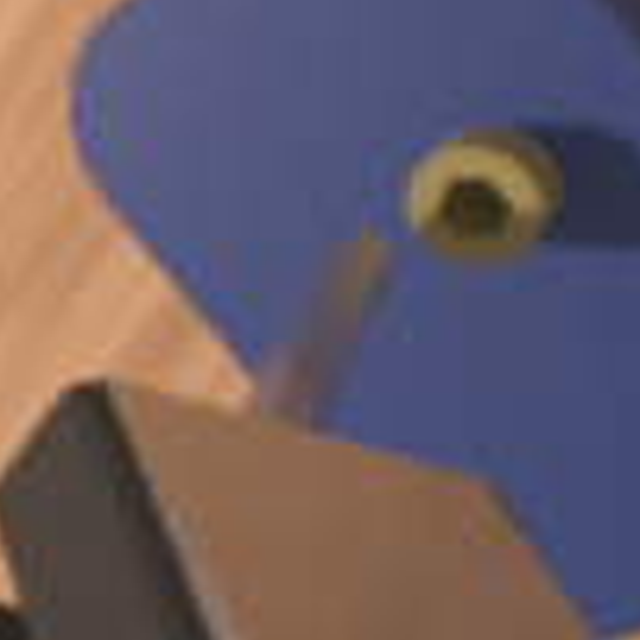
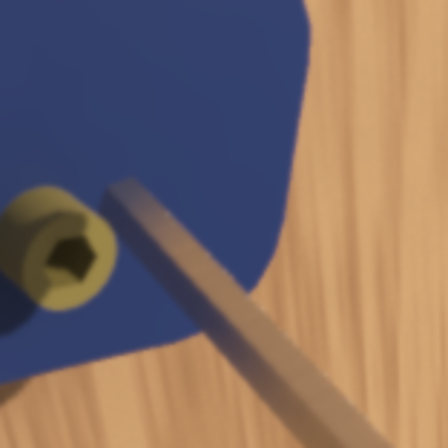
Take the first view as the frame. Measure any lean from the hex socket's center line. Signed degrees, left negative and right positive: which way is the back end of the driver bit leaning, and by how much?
+6°

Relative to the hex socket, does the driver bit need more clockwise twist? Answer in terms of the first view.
Yes.

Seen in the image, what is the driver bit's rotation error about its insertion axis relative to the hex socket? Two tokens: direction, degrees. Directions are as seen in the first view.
anticlockwise 16

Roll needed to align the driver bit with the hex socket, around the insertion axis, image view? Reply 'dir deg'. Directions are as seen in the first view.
cw 16

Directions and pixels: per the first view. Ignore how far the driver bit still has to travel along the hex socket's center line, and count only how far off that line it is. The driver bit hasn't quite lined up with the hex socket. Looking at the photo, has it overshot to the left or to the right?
It has overshot to the left.

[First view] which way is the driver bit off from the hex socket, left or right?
left

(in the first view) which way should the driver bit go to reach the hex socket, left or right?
right

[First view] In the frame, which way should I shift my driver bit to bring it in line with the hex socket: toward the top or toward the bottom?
top
